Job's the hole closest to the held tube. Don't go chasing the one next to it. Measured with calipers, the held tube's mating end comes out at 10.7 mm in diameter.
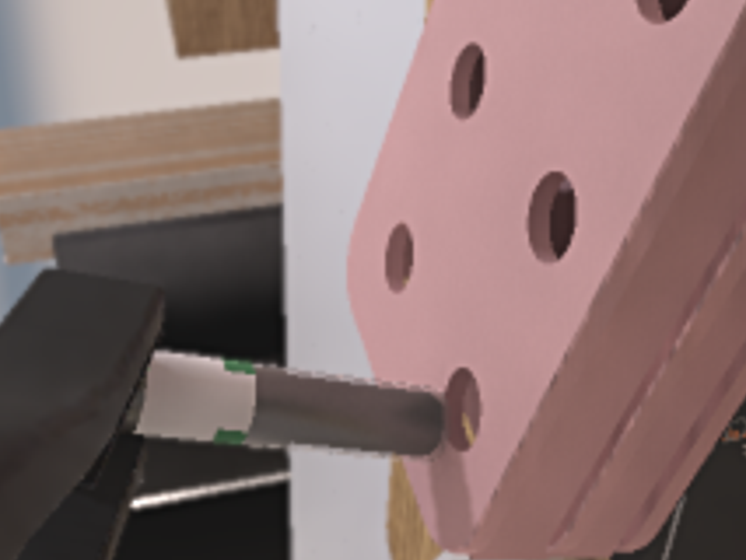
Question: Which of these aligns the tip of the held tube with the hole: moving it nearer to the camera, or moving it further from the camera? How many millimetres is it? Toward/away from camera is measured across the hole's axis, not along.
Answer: 7.2 mm nearer
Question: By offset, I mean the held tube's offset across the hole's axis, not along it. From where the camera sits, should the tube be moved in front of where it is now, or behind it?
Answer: in front
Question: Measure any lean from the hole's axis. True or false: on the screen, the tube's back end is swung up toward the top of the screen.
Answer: True
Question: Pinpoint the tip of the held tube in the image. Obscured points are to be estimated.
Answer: (435, 425)
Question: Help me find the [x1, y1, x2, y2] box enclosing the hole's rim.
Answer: [443, 367, 480, 452]
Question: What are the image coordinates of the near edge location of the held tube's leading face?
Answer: (450, 426)
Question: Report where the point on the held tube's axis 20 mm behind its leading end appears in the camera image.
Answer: (303, 410)
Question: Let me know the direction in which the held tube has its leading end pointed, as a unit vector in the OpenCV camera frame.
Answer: [0.92, 0.18, 0.34]
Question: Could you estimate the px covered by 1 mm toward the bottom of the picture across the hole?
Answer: 7.4
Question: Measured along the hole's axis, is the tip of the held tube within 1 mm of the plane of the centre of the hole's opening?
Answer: yes
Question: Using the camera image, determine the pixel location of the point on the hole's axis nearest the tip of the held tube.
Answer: (458, 409)
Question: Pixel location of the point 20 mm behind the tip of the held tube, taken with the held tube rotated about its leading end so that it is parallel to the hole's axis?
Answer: (302, 421)
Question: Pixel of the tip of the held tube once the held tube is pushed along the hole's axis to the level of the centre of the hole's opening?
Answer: (438, 425)
